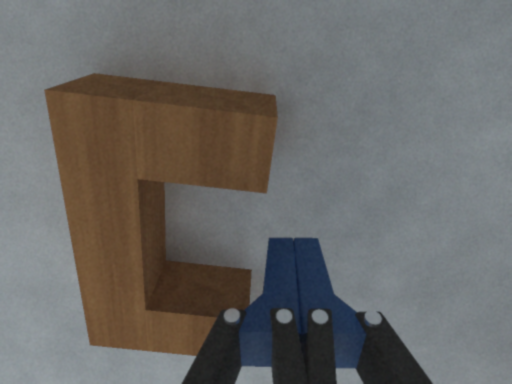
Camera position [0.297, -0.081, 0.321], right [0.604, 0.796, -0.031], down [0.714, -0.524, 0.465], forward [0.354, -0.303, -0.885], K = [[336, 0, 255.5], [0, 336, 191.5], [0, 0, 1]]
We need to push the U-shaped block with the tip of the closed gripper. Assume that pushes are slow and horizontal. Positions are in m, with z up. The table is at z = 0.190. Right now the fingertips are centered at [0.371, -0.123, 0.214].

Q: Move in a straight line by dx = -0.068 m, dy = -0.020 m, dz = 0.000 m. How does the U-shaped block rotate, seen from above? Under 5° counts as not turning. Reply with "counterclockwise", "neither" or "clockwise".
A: counterclockwise
